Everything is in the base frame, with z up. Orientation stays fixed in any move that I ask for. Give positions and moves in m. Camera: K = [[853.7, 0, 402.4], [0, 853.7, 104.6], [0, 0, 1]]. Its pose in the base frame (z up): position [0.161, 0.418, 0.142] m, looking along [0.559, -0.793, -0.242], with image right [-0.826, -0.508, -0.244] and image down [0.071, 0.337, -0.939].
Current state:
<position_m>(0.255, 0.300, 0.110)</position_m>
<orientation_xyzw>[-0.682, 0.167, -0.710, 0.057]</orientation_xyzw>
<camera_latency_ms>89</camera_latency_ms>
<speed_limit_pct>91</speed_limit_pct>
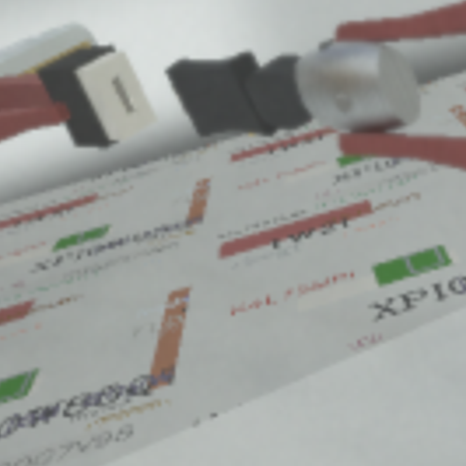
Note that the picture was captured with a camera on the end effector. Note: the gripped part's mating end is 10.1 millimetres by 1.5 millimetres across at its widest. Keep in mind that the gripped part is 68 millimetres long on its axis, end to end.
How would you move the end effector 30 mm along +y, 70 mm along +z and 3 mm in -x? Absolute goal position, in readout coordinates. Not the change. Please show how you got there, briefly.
Now at (0.255, 0.300, 0.110)
Move by (-0.003, 0.030, 0.070)
x: 0.255 - 0.003 = 0.252
y: 0.300 + 0.030 = 0.330
z: 0.110 + 0.070 = 0.180
Final answer: (0.252, 0.330, 0.180)
